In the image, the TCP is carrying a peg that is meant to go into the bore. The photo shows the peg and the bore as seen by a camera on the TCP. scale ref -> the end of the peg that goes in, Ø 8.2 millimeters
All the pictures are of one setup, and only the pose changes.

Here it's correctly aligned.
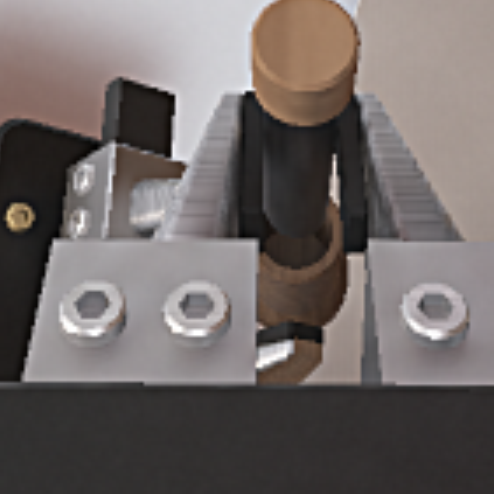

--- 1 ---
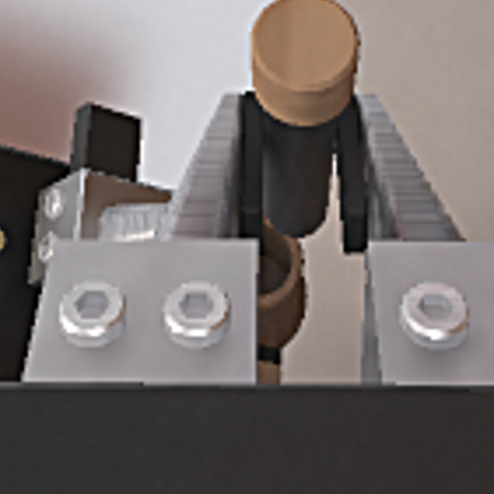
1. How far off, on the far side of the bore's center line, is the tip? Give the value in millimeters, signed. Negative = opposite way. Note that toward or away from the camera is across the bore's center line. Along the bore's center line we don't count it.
0.8

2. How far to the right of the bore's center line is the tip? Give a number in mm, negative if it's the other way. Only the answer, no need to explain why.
4.7
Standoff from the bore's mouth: 21.1 mm

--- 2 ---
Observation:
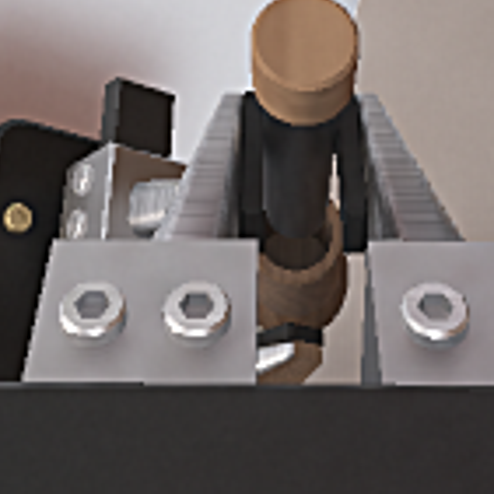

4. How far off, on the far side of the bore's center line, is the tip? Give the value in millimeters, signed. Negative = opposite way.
0.4

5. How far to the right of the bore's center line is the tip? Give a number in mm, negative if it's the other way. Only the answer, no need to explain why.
0.1

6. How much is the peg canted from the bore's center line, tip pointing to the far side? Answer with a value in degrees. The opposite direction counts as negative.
0
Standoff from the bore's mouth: 7.9 mm

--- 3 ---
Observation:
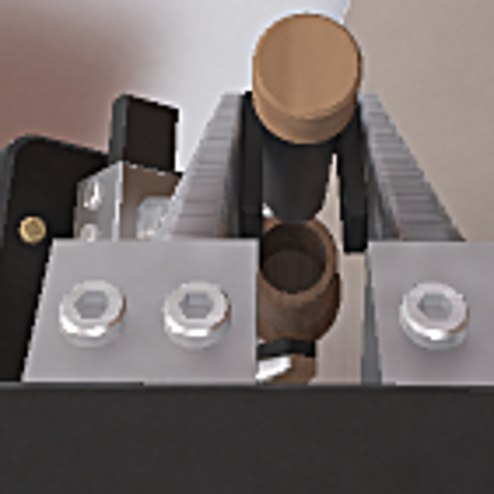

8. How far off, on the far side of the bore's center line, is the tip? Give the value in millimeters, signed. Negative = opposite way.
1.8

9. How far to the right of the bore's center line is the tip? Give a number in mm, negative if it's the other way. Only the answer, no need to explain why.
-0.2

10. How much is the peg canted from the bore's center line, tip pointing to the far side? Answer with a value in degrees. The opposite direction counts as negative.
3
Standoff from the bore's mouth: 23.6 mm

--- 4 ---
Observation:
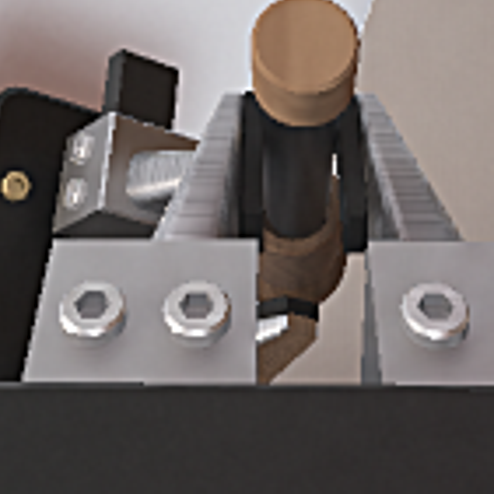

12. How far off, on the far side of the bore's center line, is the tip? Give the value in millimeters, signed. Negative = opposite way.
-1.3

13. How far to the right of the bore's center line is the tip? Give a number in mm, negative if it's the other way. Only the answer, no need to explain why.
0.5

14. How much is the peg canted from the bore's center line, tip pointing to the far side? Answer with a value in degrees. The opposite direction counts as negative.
0
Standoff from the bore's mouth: 1.7 mm

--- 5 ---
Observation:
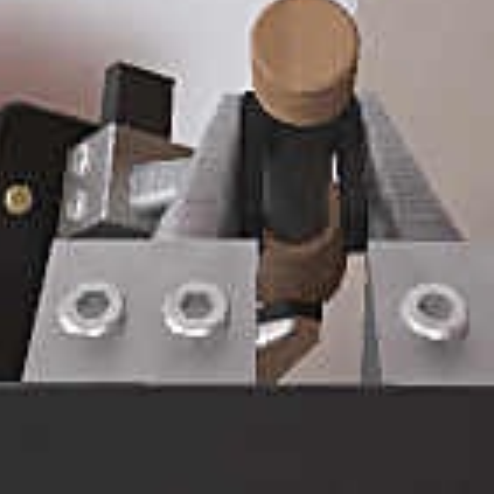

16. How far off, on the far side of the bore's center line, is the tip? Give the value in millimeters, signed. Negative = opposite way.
-2.5

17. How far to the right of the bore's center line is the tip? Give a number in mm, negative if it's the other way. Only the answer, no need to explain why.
0.3

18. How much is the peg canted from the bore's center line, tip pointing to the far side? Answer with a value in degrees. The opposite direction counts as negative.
0
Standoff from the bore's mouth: 6.7 mm

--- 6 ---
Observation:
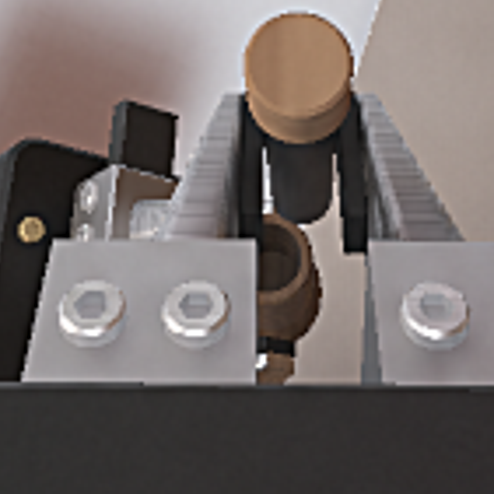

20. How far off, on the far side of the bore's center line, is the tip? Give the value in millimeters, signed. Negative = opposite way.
-0.4

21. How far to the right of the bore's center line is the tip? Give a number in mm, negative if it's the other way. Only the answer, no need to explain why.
5.3

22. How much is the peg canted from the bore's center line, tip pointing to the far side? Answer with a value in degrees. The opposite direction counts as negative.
4
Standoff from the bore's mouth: 29.0 mm
